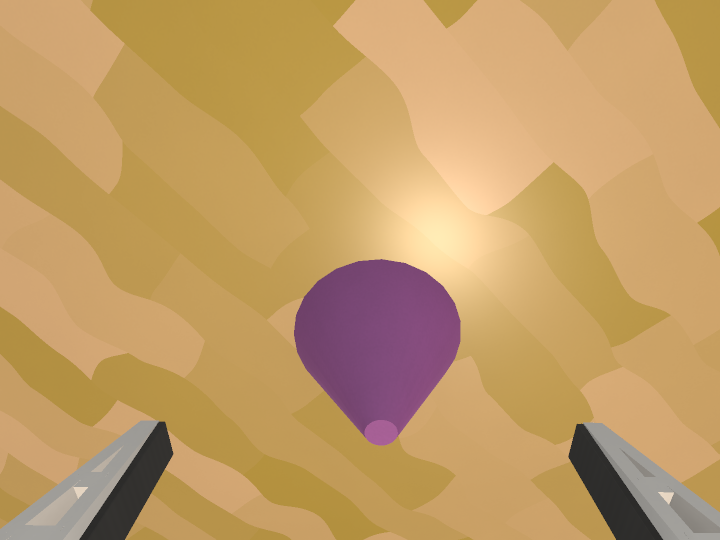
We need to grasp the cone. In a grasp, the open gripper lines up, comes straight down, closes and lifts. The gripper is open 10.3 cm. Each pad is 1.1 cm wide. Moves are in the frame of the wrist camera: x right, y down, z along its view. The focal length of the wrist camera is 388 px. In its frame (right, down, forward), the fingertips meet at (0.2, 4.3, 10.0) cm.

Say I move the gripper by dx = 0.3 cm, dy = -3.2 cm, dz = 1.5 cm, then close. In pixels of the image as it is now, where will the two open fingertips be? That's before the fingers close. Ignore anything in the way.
(204, 309) and (554, 309)

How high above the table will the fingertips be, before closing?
2.7 cm

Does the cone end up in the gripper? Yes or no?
No
